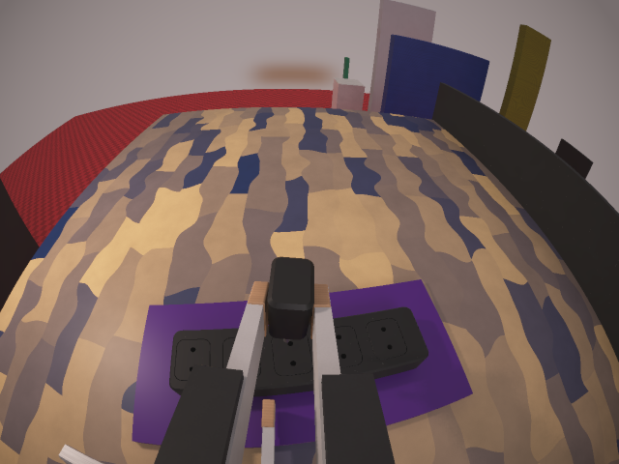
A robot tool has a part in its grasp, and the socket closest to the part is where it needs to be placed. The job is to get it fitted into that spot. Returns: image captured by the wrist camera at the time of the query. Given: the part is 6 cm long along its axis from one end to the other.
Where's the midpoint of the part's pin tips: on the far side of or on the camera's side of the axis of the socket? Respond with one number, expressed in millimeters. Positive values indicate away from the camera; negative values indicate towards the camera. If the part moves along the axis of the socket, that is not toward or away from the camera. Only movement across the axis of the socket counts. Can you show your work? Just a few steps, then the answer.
Lower end at [287, 327], socket at [291, 353]
Gap along the axis ≈ 48.7 mm
Pushed straight in, it lands at [288, 353]
Its miss has a component of 0.6 px towards the camera
Scale that way ≈ 1.05 px/mm
Offset = 0.6 / 1.05 = 0.6 mm
So: -0.6

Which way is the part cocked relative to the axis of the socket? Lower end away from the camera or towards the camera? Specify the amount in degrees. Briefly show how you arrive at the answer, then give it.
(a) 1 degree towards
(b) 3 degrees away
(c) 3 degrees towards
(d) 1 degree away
If it were straight, the part would be seen about 28° from end-on
It's seen about 25° from end-on
Its upper end leans 28 - 25 = 3° towards the camera, so its lower end points away from the camera
So: b

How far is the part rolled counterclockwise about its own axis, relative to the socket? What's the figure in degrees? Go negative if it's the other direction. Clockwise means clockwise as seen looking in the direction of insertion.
-10

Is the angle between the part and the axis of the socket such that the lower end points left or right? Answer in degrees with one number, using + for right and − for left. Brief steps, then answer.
Lower end at [287, 327]
50 mm back along its center line: [291, 289]
If it were straight, that would be at [286, 285]
The difference has a component of 4.7 px right
At about 1.8 px/mm, that's 4.7 / 1.8 = 2.6 mm
Its upper end leans asin(2.6 / 50) = 3° that way, so its lower end points left
So: -3
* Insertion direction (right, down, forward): [-0.03, 0.74, 0.67]
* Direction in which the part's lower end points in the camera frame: [-0.09, 0.70, 0.71]
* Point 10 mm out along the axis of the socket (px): [291, 348]
